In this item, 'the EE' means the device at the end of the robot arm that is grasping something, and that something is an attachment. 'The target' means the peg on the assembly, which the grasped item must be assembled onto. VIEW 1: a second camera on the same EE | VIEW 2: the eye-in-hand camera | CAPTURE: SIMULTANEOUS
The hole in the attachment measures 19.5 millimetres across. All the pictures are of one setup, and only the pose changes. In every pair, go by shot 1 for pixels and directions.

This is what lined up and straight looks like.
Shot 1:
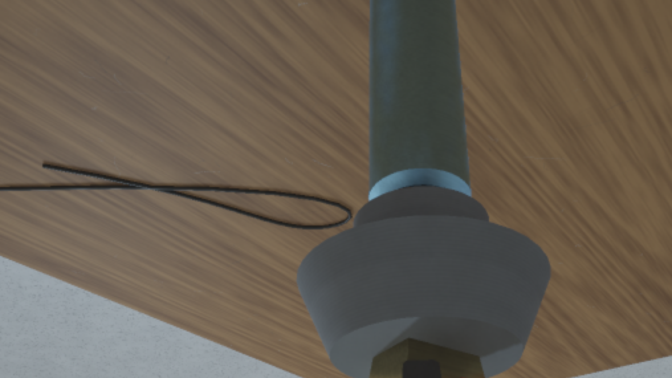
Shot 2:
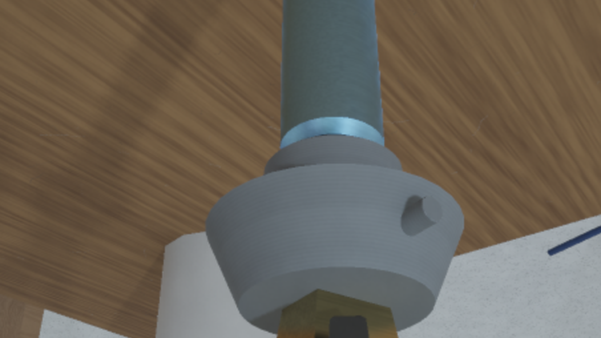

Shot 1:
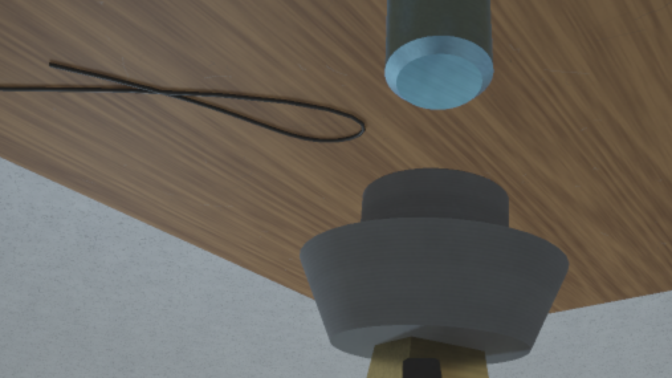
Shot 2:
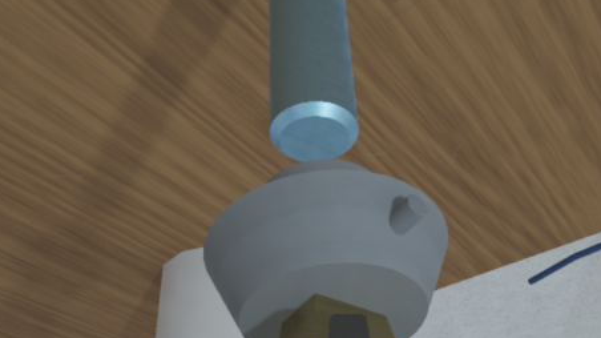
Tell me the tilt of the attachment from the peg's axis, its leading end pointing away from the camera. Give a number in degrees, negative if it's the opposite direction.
-5
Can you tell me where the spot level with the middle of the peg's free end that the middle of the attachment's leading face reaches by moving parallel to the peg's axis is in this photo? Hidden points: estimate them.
[435, 100]
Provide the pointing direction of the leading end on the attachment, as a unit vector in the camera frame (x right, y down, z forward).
[0.05, -0.95, 0.30]

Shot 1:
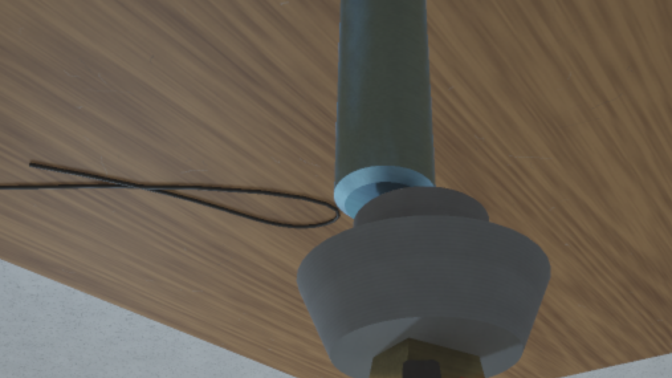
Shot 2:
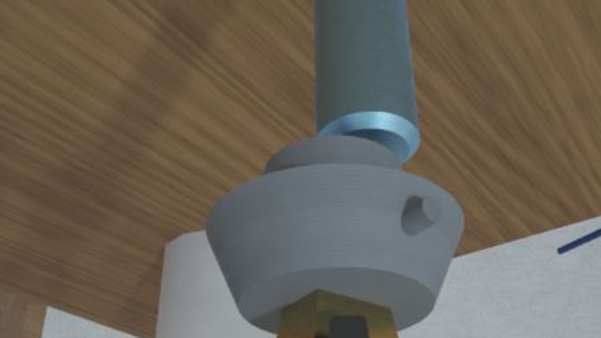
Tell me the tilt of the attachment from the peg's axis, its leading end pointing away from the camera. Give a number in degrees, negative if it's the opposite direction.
0
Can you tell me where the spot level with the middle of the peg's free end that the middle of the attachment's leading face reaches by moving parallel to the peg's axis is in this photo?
[420, 204]
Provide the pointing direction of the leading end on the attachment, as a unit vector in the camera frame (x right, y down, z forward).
[-0.02, -0.88, 0.48]

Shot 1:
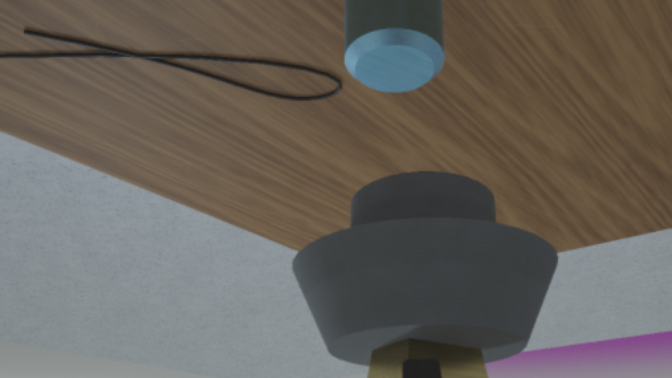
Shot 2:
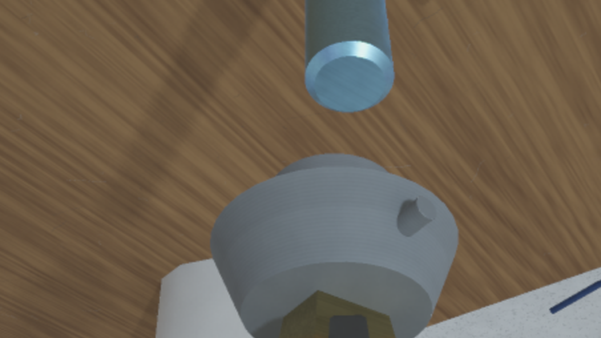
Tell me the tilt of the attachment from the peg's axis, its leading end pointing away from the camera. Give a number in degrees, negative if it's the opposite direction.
1
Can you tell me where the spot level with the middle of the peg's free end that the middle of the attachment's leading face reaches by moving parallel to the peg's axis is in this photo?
[418, 60]
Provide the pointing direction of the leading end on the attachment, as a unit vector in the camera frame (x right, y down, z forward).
[-0.02, -0.94, 0.33]

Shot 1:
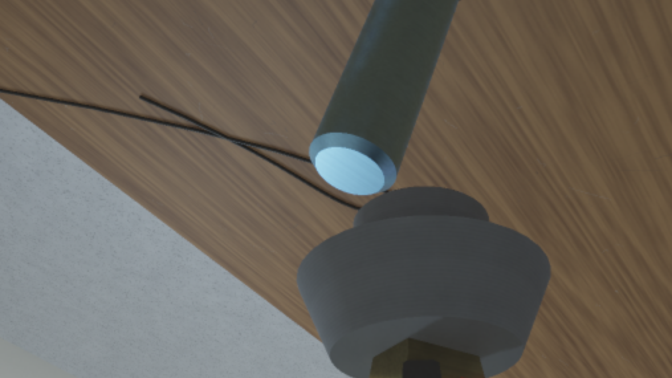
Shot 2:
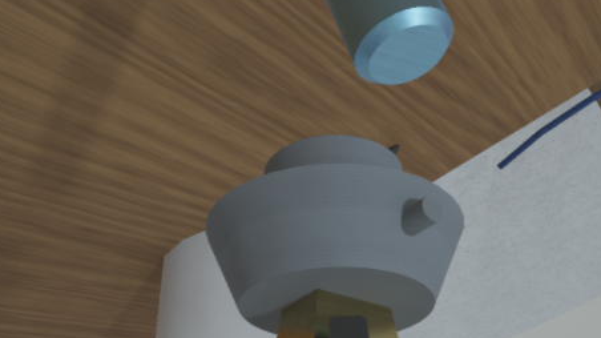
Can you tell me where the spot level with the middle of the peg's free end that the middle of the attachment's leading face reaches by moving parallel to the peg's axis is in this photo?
[440, 164]
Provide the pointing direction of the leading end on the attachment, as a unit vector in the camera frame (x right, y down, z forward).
[-0.02, -0.88, 0.48]

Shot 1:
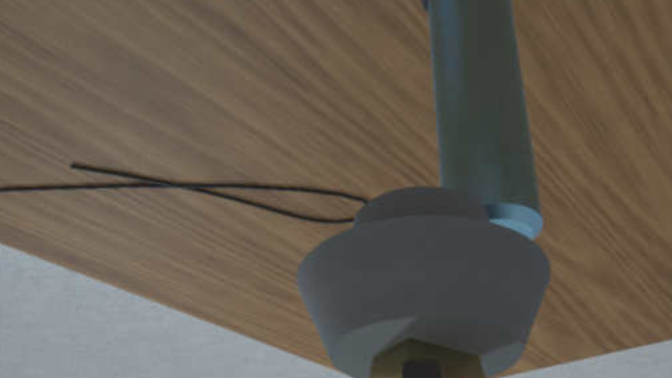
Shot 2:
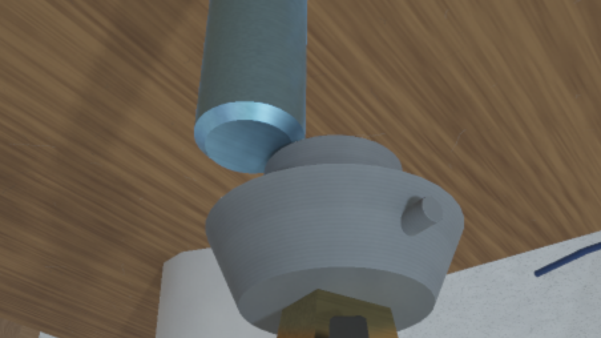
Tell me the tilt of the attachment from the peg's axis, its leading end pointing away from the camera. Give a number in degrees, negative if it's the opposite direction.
2
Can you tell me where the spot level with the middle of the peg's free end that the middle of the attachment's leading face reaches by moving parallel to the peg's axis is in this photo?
[420, 221]
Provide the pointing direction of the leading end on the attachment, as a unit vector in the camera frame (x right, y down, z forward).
[-0.02, -0.88, 0.48]
